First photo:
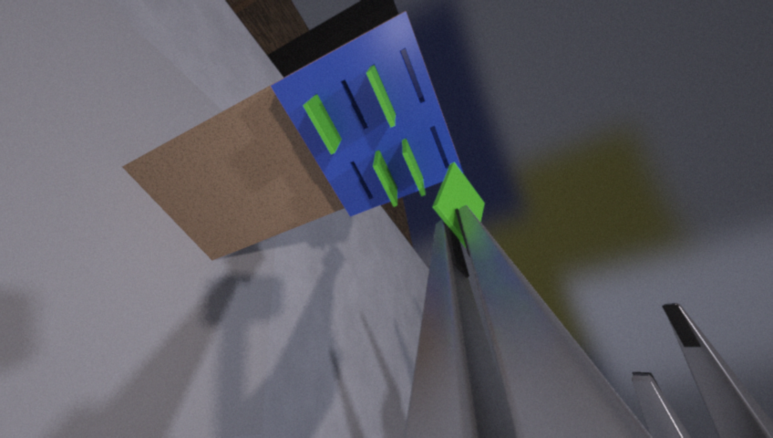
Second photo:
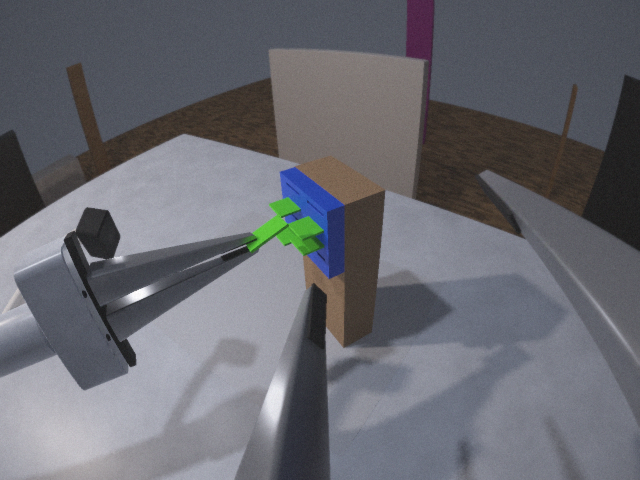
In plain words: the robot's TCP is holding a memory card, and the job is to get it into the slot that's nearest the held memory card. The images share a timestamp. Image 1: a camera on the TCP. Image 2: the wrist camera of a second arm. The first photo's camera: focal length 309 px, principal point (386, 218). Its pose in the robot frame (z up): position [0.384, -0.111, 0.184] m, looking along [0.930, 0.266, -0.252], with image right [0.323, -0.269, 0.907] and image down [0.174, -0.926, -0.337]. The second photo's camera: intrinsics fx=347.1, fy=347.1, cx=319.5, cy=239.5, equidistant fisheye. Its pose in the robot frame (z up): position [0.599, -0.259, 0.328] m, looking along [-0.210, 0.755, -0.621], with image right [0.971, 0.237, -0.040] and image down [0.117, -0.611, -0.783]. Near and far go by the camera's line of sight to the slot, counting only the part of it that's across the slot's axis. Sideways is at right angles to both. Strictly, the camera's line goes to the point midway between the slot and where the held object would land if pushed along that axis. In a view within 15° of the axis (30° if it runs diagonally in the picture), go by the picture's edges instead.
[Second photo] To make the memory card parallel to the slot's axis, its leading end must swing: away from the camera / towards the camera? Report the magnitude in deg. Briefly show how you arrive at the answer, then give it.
If it were straight, the memory card would be seen about 72° from end-on
It's seen about 84° from end-on
Its back end leans 84 - 72 = 12° away from the camera, so its leading end points towards the camera
Answer: away, 12 degrees

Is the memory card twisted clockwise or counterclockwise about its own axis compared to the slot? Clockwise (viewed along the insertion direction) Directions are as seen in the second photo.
counterclockwise

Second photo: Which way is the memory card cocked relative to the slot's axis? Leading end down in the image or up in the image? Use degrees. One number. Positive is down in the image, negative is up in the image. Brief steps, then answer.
Leading end at (283, 220)
30 mm back along its center line: (249, 244)
If it were straight, that would be at (244, 234)
The difference has a component of 11.3 px down in the image
At about 1.43 px/mm, that's 11.3 / 1.43 = 7.9 mm
Its back end leans asin(7.9 / 30) = 15° that way, so its leading end points up in the image
Answer: -15

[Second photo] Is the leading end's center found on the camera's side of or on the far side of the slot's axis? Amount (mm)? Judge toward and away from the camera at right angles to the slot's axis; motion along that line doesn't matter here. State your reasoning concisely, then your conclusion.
The second photo: leading end at (283, 220), slot at (314, 208)
The first photo: leading end at (467, 183), slot at (440, 148)
Let g be the gap along the axis, d the offset away from the second photo's camera, and s the offset downward in the second photo
s ≈ -0.1 mm
In the second photo it looks 24.1 mm out along the axis: 0.91 g + 0.41 d = 24.1
In the first photo it looks 18.3 mm out along the axis: 0.36 g - 0.72 d + 0.6 s = 18.3
Solving: g = 31.0 mm, d = -10.0 mm
Answer: camera's side, 10.0 mm

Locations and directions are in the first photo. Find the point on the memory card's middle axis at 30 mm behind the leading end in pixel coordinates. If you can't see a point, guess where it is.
(454, 226)

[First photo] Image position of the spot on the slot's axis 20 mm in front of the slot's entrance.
(445, 163)

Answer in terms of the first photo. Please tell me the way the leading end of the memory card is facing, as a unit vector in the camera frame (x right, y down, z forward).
[0.34, -0.61, 0.71]

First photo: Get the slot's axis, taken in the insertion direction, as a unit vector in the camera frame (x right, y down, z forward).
[0.04, -0.53, 0.84]

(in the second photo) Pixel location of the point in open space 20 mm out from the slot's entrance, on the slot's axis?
(292, 216)

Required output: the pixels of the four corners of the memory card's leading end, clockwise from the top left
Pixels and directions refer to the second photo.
(277, 214), (287, 223), (289, 226), (278, 216)

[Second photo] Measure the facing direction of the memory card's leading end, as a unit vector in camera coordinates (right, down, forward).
[0.79, -0.59, 0.15]

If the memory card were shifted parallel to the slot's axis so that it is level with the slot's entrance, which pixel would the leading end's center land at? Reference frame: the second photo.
(320, 206)

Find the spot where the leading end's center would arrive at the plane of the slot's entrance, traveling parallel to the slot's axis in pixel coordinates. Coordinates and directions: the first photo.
(456, 157)

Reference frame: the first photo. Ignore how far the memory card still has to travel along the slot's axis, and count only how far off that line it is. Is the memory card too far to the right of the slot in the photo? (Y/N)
Y

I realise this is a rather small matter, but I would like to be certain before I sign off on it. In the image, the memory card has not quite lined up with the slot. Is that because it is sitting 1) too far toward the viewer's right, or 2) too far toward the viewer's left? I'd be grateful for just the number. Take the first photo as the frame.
1
